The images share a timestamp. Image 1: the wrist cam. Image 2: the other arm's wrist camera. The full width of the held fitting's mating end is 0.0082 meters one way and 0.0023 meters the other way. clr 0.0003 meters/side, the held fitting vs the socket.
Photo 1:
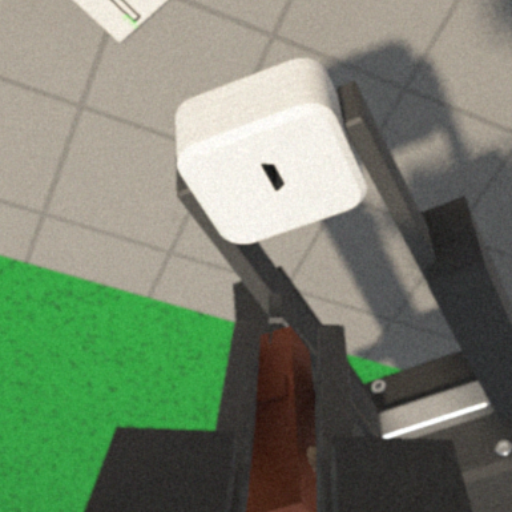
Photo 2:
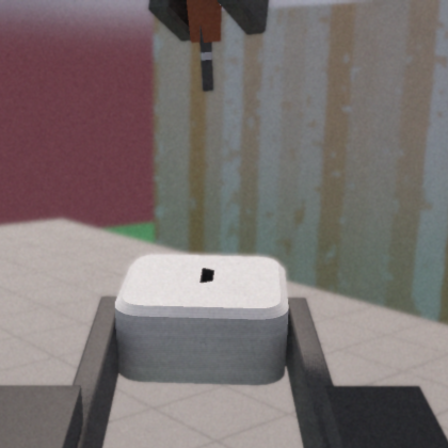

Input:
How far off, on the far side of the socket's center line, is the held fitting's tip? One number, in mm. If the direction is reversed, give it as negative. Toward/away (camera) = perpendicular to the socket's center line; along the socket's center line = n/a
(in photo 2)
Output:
3.5
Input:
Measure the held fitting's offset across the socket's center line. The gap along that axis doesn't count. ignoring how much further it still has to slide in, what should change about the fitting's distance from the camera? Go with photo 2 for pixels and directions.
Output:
make it closer
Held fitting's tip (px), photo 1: [283, 305]
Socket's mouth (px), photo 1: [273, 176]
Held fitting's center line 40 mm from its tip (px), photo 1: [290, 496]
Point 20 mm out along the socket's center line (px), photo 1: [283, 246]
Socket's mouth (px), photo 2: [207, 275]
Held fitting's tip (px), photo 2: [207, 89]
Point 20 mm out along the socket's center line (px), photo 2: [207, 182]
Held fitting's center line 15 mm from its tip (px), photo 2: [204, 7]
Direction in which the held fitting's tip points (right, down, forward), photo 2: [0.04, 0.93, 0.36]
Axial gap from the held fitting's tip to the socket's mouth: 37.6 mm
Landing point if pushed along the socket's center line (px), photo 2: [207, 269]
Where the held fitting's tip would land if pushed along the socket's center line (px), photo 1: [266, 165]
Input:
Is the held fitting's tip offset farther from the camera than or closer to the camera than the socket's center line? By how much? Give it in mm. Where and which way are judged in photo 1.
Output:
Closer, 3.3 mm
